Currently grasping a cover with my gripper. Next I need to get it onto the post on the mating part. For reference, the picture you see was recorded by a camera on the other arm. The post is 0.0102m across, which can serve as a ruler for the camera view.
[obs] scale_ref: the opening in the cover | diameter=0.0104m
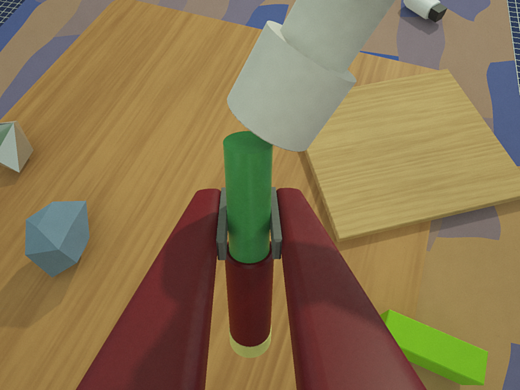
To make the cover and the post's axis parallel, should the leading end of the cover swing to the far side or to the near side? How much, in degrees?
0°
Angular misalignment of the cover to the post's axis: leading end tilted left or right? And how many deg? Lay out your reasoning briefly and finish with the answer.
Leading end at [268, 122]
20 mm back along its center line: [330, 23]
If it were straight, that would be at [271, 5]
The difference has a component of 59.5 px right
At about 6.15 px/mm, that's 59.5 / 6.15 = 9.7 mm
Its rear end leans asin(9.7 / 20) = 29° that way, so its leading end points left
So: Left, 29°
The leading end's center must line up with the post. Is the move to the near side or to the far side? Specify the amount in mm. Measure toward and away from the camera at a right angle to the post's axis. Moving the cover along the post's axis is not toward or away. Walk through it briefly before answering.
Leading end at [268, 122], post at [248, 141]
Gap along the axis ≈ 4.4 mm
Pushed straight on, it lands at [268, 142]
Its miss has a component of 0.3 px to the near side
Scale that way ≈ 2.28 px/mm
Offset = 0.3 / 2.28 = 0.1 mm
So: Far side, 0.1 mm
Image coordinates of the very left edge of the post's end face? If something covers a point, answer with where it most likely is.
[222, 141]
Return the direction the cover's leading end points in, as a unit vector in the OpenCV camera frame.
[-0.49, 0.70, 0.51]
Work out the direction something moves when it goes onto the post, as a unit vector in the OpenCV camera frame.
[-0.01, 0.81, 0.58]
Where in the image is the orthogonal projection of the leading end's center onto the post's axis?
[247, 121]
